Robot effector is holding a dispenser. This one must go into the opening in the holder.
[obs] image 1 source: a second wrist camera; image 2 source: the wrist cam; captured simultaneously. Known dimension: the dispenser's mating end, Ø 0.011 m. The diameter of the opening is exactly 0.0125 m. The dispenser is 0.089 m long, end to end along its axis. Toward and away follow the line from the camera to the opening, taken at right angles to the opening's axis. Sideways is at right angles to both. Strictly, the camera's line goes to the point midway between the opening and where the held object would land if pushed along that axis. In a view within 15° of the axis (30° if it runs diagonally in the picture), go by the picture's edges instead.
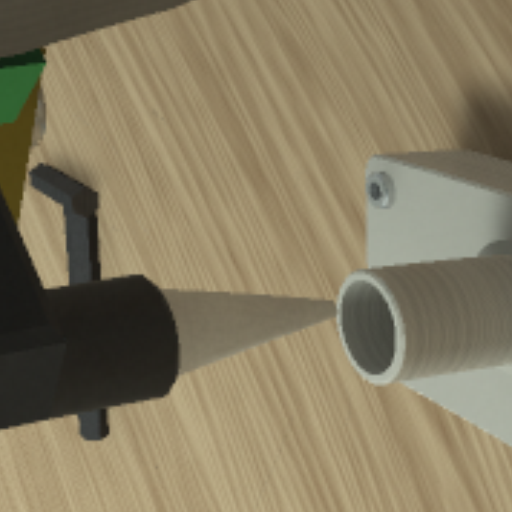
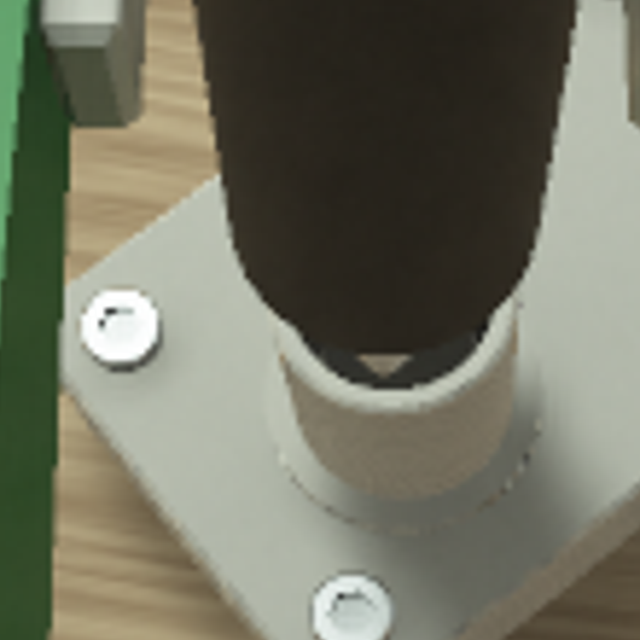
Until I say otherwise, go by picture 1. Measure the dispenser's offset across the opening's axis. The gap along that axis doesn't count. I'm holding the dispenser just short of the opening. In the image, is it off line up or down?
up

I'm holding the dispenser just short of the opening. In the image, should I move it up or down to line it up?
down

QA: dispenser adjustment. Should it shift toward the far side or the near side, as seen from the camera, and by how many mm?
Far side, 5.5 mm

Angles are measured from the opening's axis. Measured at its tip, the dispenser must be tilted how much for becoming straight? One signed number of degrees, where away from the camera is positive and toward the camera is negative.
+2°
